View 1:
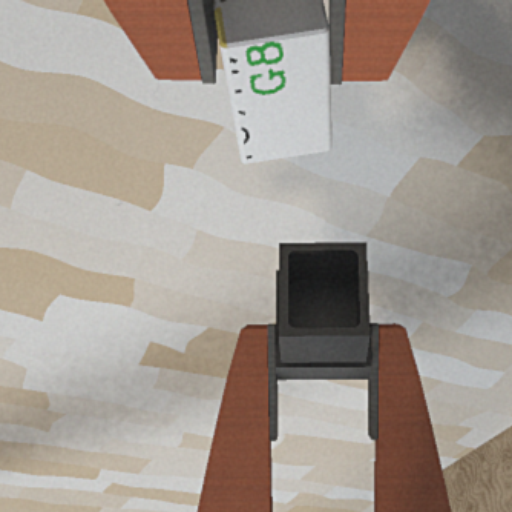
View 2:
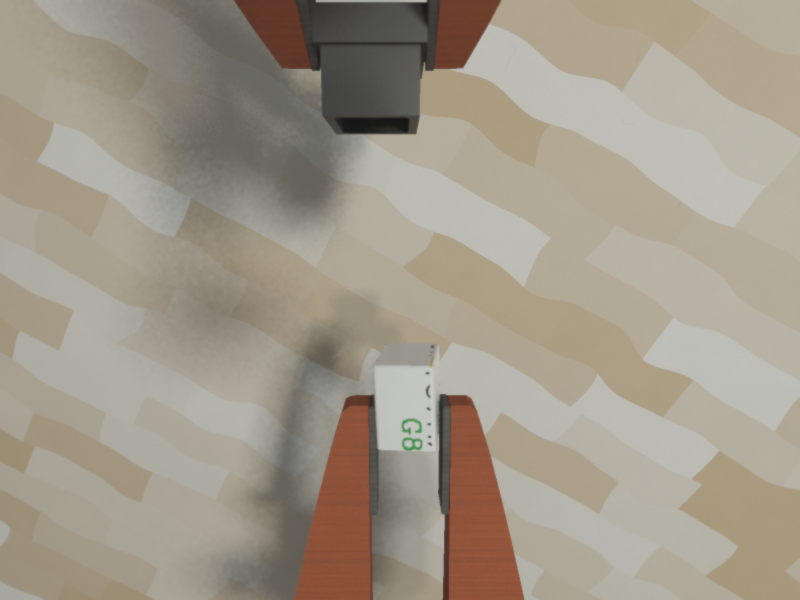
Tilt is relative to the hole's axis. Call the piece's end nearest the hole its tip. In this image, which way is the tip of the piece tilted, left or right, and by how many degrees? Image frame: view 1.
Right, 2 degrees

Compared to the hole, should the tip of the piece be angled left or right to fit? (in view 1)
Left.

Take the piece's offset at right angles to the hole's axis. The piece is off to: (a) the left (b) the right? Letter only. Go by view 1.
a

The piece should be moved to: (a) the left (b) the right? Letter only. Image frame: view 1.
b

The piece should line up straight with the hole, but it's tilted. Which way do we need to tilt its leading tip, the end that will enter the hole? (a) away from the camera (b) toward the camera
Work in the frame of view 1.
a

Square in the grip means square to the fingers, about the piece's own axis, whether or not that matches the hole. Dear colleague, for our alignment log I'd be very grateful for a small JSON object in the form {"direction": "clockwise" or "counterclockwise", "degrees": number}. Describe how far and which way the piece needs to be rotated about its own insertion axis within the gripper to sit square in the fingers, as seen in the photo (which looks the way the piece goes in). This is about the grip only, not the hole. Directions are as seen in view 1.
{"direction": "clockwise", "degrees": 9}

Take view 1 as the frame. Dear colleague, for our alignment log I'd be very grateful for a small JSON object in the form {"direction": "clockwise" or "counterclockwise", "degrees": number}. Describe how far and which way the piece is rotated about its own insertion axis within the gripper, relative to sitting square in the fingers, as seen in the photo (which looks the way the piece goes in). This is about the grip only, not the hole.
{"direction": "counterclockwise", "degrees": 9}

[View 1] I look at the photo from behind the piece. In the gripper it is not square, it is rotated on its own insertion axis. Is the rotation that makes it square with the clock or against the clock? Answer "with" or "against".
with

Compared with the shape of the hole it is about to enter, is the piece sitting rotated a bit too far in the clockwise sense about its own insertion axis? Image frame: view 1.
No

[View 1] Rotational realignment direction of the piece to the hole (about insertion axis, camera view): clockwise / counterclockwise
clockwise

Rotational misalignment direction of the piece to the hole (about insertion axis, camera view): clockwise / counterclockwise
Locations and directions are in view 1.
counterclockwise
